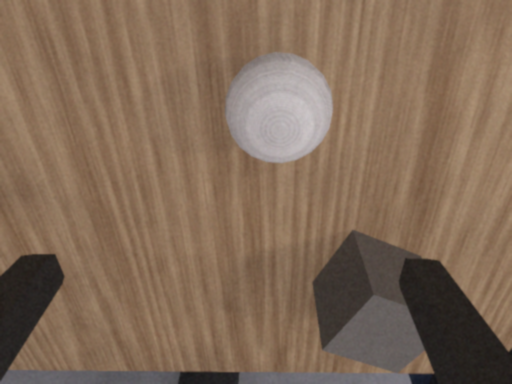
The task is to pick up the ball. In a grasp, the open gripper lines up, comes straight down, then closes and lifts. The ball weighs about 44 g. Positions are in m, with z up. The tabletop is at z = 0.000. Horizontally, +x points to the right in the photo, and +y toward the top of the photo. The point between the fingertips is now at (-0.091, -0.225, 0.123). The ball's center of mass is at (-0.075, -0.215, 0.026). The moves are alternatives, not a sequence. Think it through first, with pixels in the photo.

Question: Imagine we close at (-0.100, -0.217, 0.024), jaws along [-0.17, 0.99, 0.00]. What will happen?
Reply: Open fingertips: (205, 6) and (246, 189)
Their height above the table: 0.024 m
Way in: clear.
The fingers overlap it by 0.019 m from their tips.
They only catch its edge, so the first finger pushes it aside.
Answer: A finger catches its edge, and pushes it aside.

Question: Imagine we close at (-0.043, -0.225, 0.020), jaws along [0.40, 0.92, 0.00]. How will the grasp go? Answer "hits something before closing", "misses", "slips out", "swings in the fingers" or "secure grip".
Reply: Open fingertips: (297, 195) and (393, 35)
Their height above the table: 0.020 m
Way in: clear.
Between the pads: nothing. They close 0.002 m to the side of it.
Answer: misses

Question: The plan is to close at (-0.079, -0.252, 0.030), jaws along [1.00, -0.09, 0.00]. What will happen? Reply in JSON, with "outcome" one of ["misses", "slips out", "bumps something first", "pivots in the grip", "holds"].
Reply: Open fingertips: (181, 172) and (356, 188)
Their height above the table: 0.030 m
Way in: clear.
Between the pads: nothing. They close 0.007 m to the side of it.
Answer: {"outcome": "misses"}
